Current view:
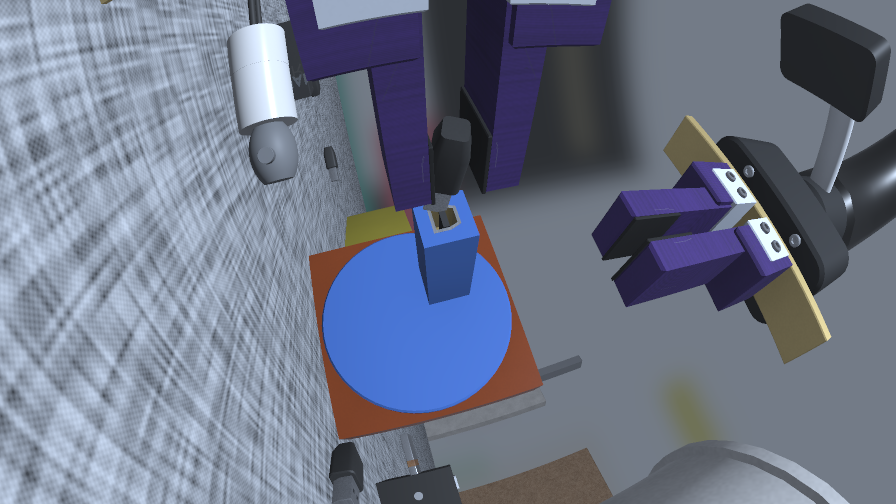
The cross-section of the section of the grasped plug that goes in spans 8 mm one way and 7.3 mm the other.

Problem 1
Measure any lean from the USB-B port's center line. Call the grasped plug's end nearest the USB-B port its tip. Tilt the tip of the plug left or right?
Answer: Right
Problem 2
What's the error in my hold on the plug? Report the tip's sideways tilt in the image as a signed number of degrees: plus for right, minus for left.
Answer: -9.6°
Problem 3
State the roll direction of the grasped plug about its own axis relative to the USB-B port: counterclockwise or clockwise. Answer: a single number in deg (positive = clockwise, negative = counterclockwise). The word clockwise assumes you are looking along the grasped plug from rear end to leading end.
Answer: 20.8
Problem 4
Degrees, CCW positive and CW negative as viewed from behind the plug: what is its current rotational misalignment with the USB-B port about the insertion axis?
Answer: -20.8°
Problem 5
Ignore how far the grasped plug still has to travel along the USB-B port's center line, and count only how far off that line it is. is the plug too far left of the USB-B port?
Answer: yes
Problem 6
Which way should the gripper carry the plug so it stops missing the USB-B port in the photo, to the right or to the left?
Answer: It should carry it to the right.
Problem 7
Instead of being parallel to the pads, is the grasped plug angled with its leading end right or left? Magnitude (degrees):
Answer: left, 8.9°
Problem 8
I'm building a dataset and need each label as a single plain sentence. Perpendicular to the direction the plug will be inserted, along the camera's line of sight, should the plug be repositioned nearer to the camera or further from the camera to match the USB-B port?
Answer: It should be repositioned further from the camera.
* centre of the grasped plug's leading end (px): [435, 201]
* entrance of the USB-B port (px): [444, 217]
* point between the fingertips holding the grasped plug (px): [448, 171]
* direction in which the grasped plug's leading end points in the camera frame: [-0.18, 0.45, 0.88]
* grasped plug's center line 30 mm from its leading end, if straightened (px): [434, 131]
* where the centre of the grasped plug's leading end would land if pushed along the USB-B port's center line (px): [436, 219]
